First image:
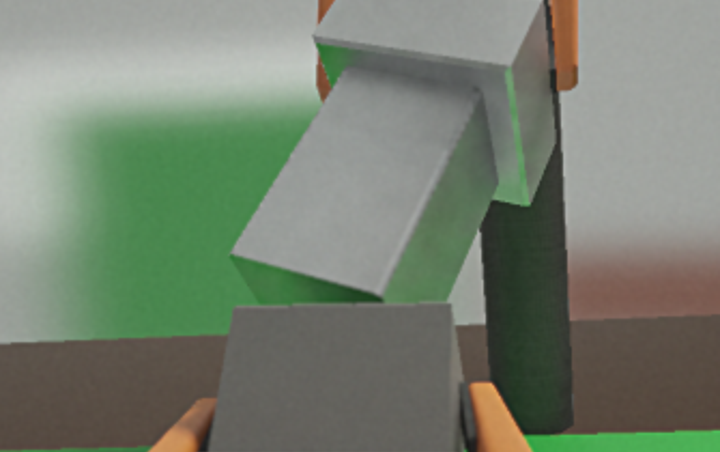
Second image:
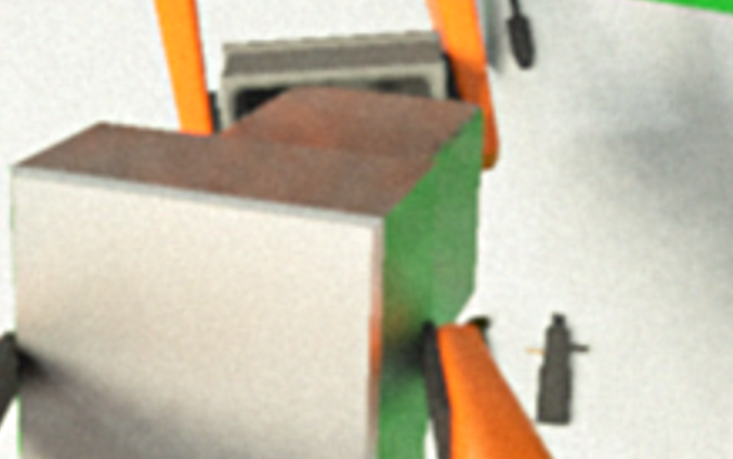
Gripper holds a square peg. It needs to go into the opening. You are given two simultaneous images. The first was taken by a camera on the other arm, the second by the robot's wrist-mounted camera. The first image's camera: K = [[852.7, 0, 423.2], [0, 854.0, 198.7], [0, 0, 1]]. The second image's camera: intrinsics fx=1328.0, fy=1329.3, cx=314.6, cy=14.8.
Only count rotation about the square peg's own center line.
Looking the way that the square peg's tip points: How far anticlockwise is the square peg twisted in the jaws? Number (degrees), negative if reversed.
-3

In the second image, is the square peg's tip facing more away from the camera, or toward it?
away

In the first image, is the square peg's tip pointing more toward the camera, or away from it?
toward

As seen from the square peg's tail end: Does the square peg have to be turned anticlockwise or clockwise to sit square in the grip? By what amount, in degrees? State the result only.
anticlockwise, 3°
